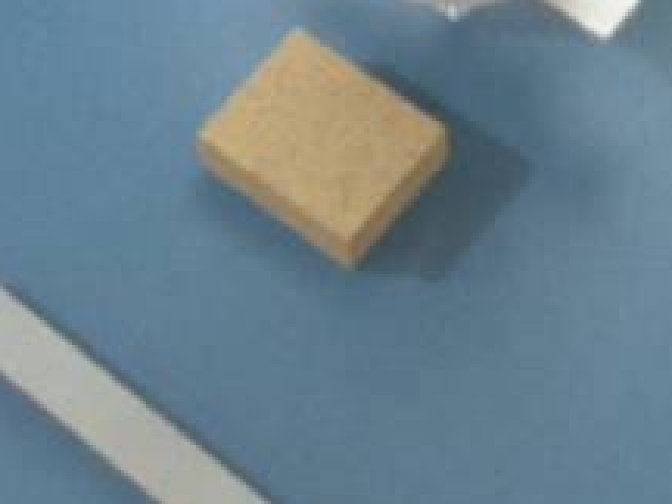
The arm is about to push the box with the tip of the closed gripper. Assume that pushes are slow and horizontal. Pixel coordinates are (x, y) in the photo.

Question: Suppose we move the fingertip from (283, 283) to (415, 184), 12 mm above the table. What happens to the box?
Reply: It slides, and turns counterclockwise by about 40° (seen from above).

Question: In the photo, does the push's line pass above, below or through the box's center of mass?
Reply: Below it

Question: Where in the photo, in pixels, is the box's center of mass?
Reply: (323, 146)

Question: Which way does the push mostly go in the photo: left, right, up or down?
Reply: right
